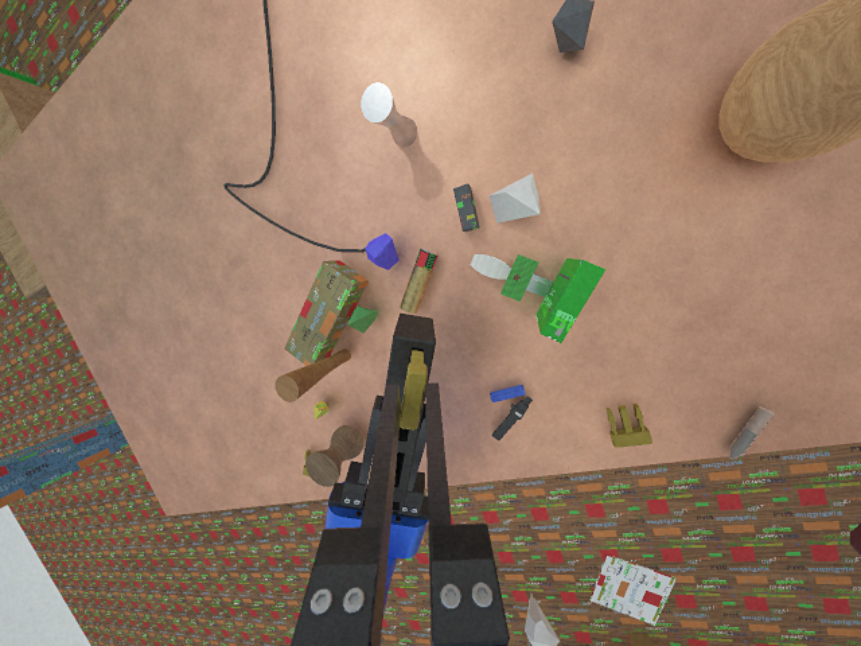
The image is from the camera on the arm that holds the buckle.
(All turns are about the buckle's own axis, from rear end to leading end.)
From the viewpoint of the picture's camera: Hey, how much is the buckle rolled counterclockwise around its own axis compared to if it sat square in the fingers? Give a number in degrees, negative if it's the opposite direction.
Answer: -11
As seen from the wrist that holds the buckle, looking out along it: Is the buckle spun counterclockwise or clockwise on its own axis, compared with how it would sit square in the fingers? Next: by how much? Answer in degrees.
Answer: clockwise, 11°
